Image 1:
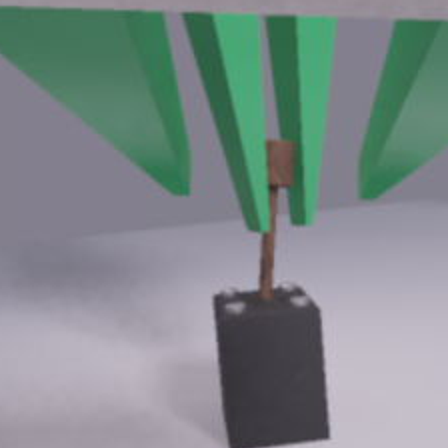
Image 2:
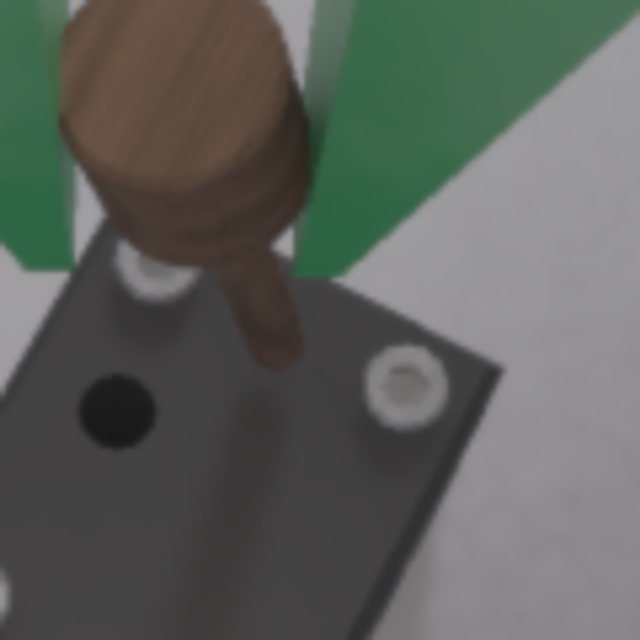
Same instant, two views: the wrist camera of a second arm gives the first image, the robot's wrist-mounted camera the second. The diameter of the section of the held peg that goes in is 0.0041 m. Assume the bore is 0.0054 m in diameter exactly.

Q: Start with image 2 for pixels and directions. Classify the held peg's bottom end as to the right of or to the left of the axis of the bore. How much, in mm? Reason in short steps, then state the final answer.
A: Tip at [277, 343], bore at [117, 411]
Gap along the axis ≈ 2.2 mm
Pushed straight in, it lands at [276, 352]
Its miss has a component of 154.5 px to the right
Scale that way ≈ 14.36 px/mm
Offset = 154.5 / 14.36 = 10.8 mm
Final answer: right, 10.8 mm
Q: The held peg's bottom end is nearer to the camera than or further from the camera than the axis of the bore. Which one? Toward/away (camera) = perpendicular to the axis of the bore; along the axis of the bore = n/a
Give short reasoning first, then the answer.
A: Image 2: tip at [277, 343], bore at [117, 411]
Image 1: tip at [264, 299], bore at [286, 298]
Let g be the gap along the axis, d the offset away from image 2's camera, and s the offset to the right in image 2
s ≈ 10.8 mm
In image 2 it looks 4.3 mm out along the axis: 0.27 g + 0.96 d - 0.11 s = 4.3
In image 1 it looks 0.3 mm out along the axis: 0.98 g - 0.16 d - 0.1 s = 0.3
Solving: g = 2.2 mm, d = 5.1 mm
Final answer: further
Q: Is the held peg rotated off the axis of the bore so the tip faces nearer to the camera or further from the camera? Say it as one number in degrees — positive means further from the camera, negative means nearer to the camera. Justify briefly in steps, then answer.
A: If it were straight, the held peg would be seen about 18° from end-on
It's seen about 18° from end-on
Its rear end leans 18 - 18 = 0°
Final answer: 0
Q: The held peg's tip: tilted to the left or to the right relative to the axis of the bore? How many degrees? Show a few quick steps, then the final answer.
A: Tip at [277, 343]
30 mm back along its center line: [216, 192]
If it were straight, that would be at [303, 189]
The difference has a component of 86.3 px to the left
At about 17.29 px/mm, that's 86.3 / 17.29 = 5.0 mm
Its rear end leans asin(5.0 / 30) = 10° that way, so its tip points to the right
Final answer: right, 10°
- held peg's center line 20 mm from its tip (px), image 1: [268, 233]
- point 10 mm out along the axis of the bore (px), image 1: [284, 267]
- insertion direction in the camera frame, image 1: [0.07, 0.99, 0.12]
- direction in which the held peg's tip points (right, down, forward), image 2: [0.11, 0.27, 0.96]
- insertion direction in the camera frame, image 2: [-0.05, 0.28, 0.96]
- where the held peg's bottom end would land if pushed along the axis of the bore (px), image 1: [265, 306]
